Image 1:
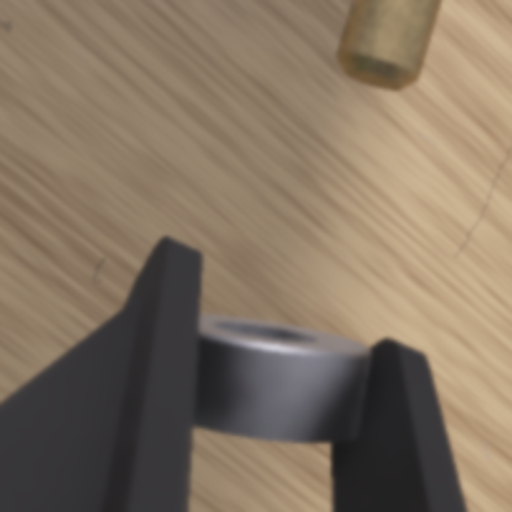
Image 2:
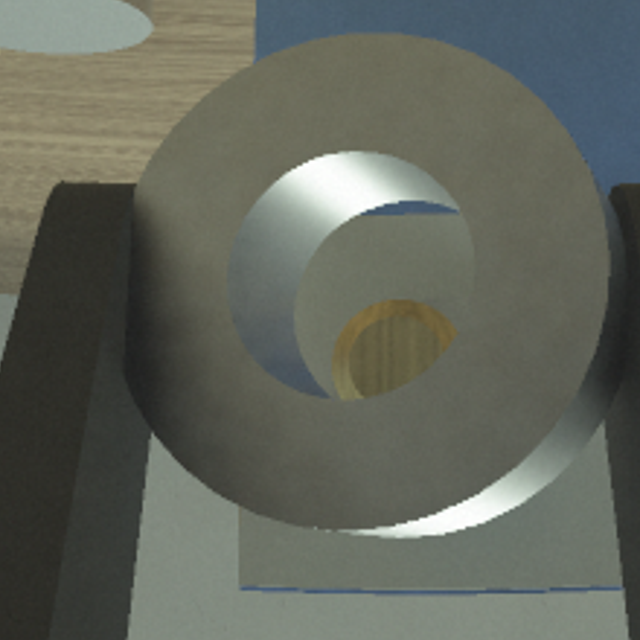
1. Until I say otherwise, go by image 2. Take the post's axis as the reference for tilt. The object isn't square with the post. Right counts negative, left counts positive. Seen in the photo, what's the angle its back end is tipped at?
9.0°
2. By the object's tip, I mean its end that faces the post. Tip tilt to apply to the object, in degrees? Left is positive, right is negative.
+9.0°
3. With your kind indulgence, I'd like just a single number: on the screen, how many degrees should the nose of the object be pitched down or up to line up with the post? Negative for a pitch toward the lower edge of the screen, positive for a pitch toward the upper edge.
+3.3°
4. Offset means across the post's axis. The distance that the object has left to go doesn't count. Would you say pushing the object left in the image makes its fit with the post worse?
No
